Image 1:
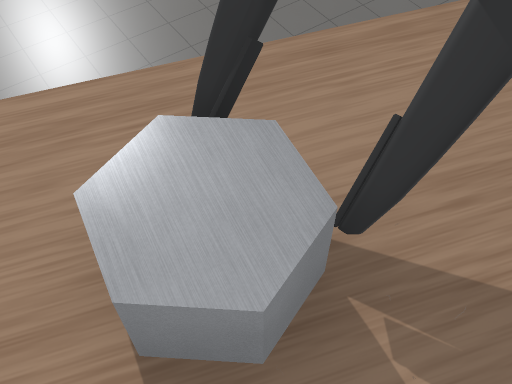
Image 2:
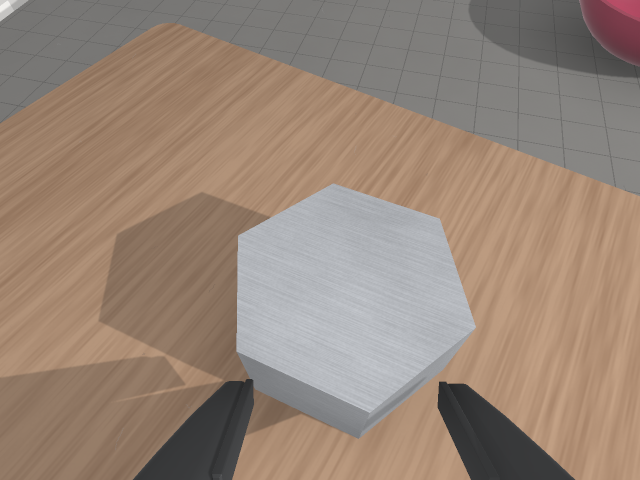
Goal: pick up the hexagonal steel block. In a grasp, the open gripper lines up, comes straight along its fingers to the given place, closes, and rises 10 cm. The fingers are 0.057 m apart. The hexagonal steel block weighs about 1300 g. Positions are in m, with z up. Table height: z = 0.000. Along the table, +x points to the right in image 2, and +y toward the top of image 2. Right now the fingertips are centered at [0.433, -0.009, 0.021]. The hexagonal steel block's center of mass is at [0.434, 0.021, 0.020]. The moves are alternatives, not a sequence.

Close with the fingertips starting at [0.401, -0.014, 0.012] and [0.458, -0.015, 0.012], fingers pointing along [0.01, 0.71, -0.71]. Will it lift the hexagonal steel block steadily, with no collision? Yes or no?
No

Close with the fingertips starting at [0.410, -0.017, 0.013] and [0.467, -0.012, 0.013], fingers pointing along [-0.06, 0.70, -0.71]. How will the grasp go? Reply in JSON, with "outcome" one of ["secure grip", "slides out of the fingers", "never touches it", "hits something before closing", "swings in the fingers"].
{"outcome": "slides out of the fingers"}
